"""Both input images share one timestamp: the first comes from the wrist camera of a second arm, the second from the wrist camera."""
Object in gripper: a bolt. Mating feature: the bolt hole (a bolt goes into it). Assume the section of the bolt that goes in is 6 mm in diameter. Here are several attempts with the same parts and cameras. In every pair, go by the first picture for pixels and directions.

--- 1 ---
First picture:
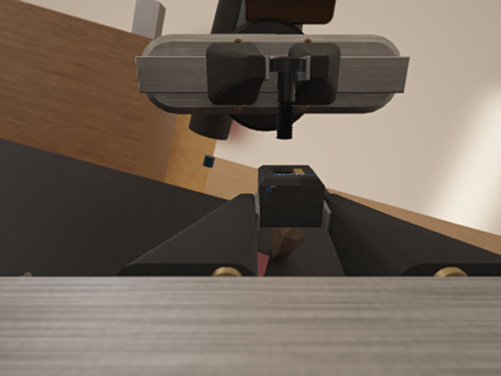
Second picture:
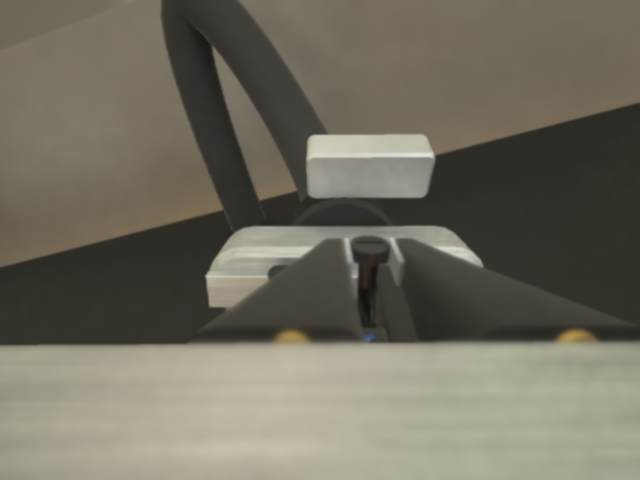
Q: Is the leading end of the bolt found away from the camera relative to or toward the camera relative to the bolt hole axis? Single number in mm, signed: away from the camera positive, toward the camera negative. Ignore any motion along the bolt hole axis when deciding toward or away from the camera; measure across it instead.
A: 0.0

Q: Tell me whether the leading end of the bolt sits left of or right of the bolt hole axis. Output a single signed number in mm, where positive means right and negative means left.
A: 0.0

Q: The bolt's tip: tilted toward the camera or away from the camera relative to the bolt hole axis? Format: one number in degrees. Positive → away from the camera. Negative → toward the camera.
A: 0
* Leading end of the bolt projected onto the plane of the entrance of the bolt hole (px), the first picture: x=282, y=170

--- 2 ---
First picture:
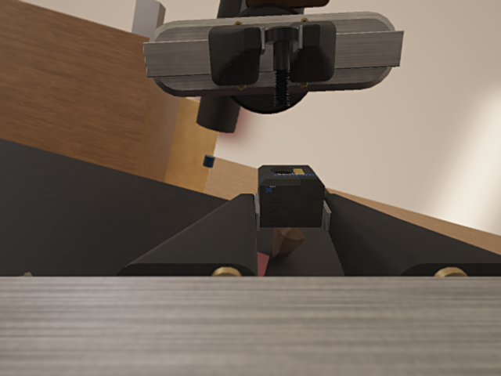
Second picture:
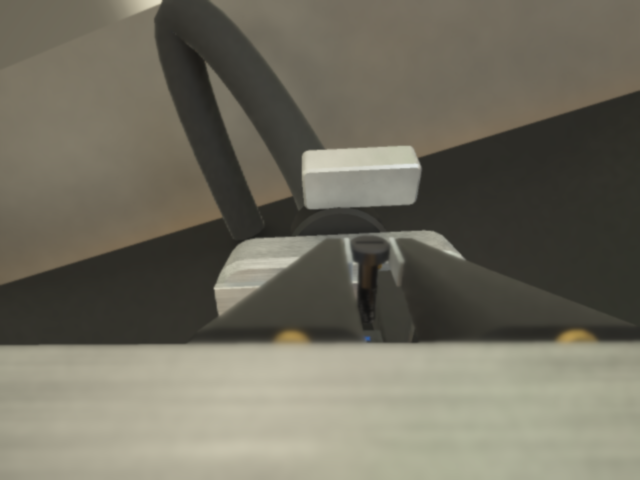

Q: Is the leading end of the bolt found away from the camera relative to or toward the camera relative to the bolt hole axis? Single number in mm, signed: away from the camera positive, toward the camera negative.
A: 11.2

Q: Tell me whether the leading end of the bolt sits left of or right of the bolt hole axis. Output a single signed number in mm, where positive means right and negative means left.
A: -1.3

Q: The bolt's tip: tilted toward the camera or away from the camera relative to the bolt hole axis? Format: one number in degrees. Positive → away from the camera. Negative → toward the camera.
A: 0
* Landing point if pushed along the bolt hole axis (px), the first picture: x=279, y=162
